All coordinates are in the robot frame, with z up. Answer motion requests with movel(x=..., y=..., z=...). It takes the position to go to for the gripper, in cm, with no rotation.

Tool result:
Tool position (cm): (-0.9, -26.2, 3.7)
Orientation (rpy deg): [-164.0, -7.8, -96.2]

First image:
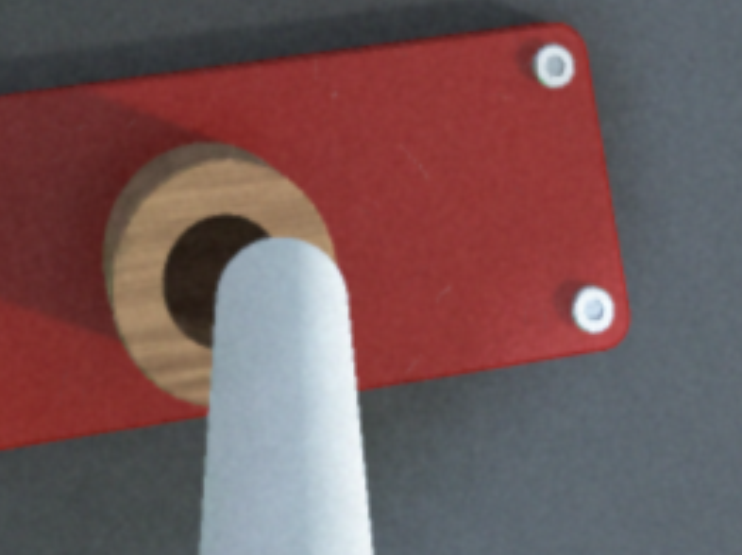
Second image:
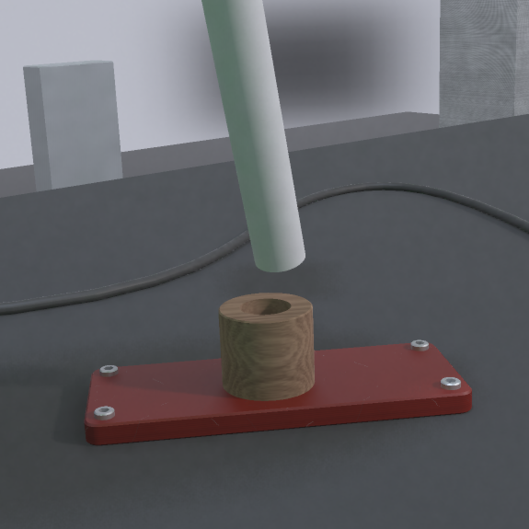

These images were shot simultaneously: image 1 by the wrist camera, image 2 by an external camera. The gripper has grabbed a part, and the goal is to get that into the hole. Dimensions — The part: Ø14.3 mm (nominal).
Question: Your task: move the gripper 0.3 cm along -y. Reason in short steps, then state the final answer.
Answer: Now at (-0.9, -26.2, 3.7)
Move by (0.0, -0.3, 0.0)
x: -0.9 + 0.0 = -0.9
y: -26.2 - 0.3 = -26.5
z: 3.7 + 0.0 = 3.7
So: movel(x=-0.9, y=-26.5, z=3.7)
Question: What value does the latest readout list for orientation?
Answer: [-164.0, -7.8, -96.2]
